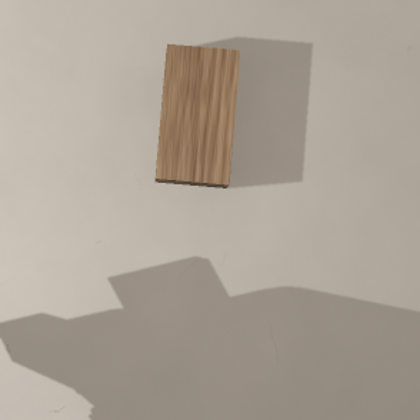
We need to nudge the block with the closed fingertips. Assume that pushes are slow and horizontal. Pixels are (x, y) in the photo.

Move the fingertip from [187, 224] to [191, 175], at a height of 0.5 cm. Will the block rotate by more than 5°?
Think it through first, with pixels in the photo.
In the photo, it goes mostly up.
The center of mass is at [197, 116].
The push's line passes through the center of mass.
Pushing up, through the center of mass, slides it with almost no turn.
Answer: No.
